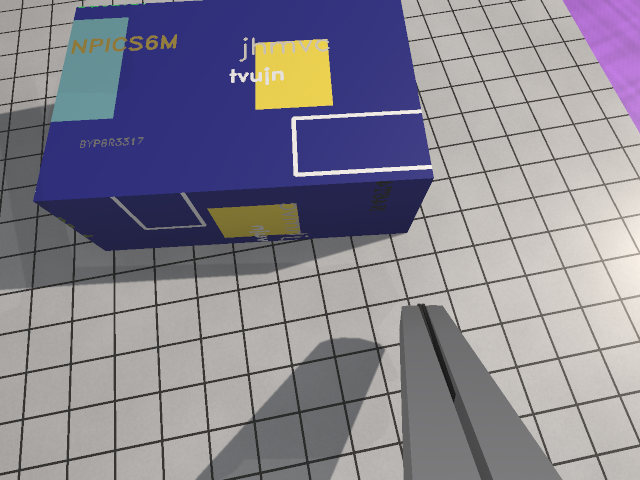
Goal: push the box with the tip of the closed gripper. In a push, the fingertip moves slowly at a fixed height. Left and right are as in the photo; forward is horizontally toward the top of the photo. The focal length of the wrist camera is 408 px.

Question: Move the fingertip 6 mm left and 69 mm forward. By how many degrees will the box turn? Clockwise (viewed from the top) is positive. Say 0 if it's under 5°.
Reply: -25

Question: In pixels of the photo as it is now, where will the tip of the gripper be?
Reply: (385, 128)

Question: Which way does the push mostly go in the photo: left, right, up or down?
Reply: up

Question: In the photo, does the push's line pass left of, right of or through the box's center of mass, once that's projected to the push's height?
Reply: Right of it
